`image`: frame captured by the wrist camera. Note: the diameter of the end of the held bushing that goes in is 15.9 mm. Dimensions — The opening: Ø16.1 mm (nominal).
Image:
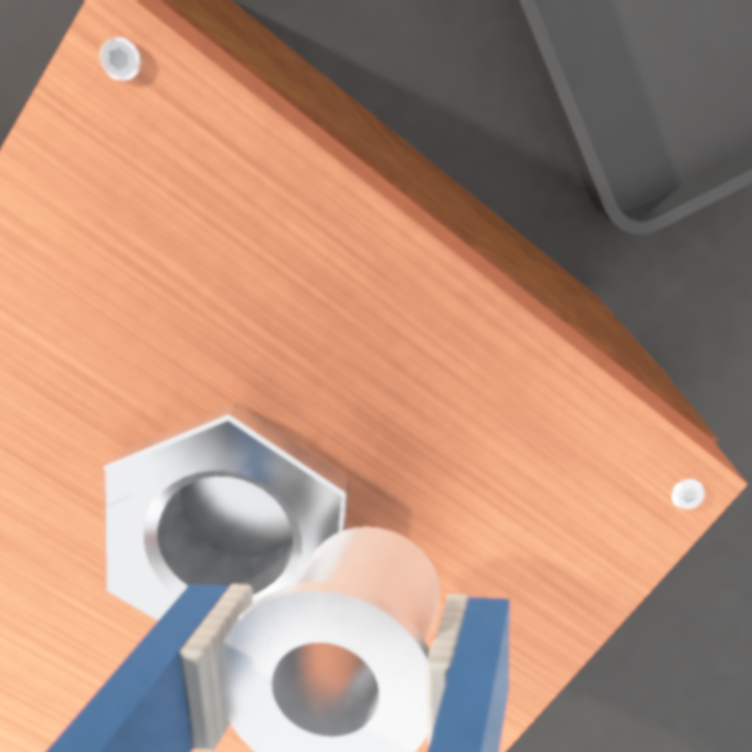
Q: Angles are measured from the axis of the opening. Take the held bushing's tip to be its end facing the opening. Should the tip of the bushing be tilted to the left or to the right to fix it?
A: The tip should be tilted to the left.

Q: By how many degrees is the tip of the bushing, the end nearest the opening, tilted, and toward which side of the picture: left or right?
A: 8° to the right

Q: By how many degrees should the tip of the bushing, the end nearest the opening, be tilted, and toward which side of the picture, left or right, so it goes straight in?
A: 8° to the left

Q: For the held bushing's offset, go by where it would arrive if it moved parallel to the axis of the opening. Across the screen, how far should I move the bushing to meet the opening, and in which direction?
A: 18 mm to the left
